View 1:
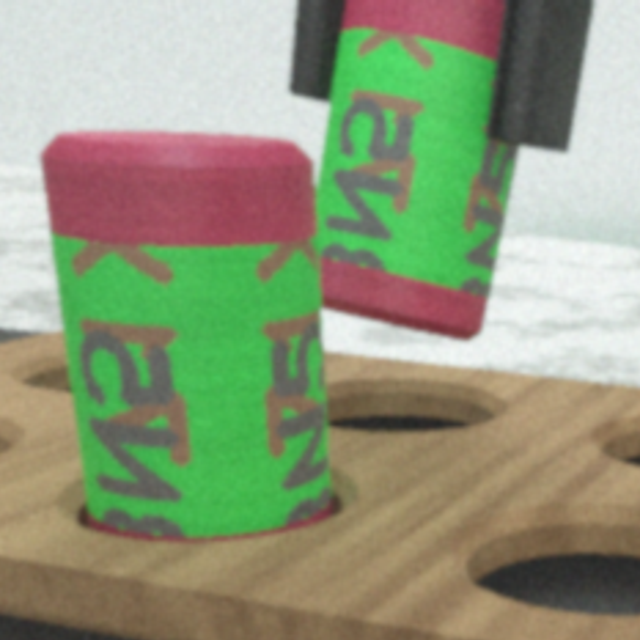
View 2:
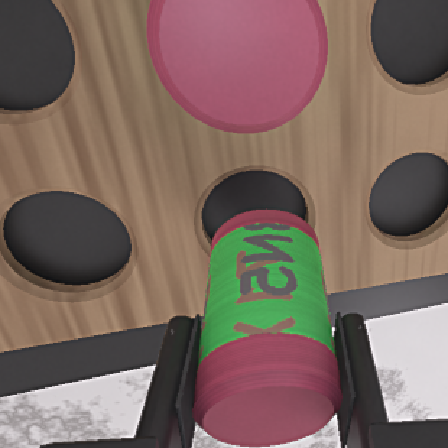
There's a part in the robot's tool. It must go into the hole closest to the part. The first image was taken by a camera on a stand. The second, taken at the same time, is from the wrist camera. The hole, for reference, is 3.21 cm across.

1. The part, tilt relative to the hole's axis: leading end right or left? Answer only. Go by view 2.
right
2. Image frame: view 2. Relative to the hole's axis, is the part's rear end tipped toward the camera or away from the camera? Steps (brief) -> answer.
If it were straight, the part would be seen about 30° from end-on
It's seen about 44° from end-on
Its rear end leans 44 - 30 = 14° away from the camera, so its leading end points toward the camera
Answer: away
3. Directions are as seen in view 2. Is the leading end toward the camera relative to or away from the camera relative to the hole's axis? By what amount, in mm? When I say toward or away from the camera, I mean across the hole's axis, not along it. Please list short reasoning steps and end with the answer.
View 2: leading end at (266, 245), hole at (257, 222)
View 1: leading end at (390, 324), hole at (395, 403)
Let g be the gap along the axis, d the offset away from view 2's camera, and s the offset to the right in view 2
s ≈ 1.2 mm
In view 2 it looks 6.7 mm out along the axis: 0.44 g + 0.9 d - 0.01 s = 6.7
In view 1 it looks 12.3 mm out along the axis: 0.97 g + 0.22 d + 0.09 s = 12.3
Solving: g = 12.2 mm, d = 1.5 mm
Answer: away, 1.5 mm
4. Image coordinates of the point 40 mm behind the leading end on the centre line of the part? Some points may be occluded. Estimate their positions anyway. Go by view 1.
(438, 57)
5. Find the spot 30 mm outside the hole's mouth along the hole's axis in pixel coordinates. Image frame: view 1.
(390, 207)
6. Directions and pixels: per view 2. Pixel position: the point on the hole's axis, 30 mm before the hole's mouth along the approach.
(268, 277)
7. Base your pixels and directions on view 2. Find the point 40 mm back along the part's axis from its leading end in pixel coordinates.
(269, 376)
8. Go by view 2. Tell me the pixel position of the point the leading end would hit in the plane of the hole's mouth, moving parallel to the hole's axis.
(262, 225)
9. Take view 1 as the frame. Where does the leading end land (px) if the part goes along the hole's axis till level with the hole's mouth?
(392, 400)
